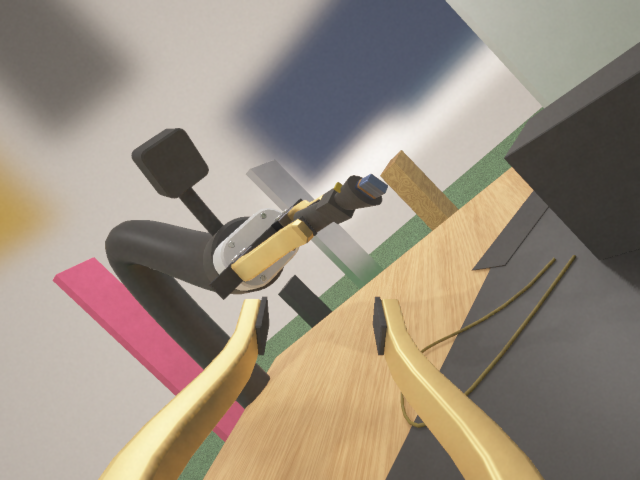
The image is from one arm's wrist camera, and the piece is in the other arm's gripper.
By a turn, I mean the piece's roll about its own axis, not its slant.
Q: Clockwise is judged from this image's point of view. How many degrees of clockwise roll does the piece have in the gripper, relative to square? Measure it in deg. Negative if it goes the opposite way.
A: -17
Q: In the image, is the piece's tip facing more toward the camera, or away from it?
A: toward
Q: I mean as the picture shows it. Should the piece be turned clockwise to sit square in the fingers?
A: yes
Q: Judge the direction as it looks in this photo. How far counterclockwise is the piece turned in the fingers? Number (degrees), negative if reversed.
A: +17
